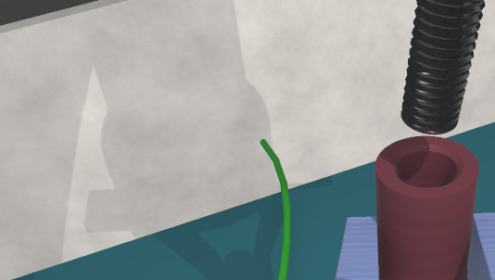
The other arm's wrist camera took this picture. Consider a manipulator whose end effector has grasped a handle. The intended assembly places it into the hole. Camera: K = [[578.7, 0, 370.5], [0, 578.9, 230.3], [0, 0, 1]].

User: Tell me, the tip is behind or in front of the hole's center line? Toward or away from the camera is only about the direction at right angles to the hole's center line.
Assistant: in front

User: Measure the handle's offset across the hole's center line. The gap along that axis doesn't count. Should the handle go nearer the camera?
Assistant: No

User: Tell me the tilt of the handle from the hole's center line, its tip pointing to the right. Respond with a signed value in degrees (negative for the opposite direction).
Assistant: -7

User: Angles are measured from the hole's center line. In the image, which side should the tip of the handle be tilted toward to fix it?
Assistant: Right

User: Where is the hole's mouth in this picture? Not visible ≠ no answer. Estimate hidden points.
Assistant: [426, 165]

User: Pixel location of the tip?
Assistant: [429, 118]

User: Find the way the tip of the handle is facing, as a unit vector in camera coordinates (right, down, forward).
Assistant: [-0.08, 0.71, 0.70]

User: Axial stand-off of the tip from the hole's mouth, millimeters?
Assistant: 8.9 mm

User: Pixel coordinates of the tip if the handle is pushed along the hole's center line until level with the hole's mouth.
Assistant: [426, 171]

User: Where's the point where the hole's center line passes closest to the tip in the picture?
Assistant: [428, 112]

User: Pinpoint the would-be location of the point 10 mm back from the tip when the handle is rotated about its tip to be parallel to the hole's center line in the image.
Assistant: [432, 48]
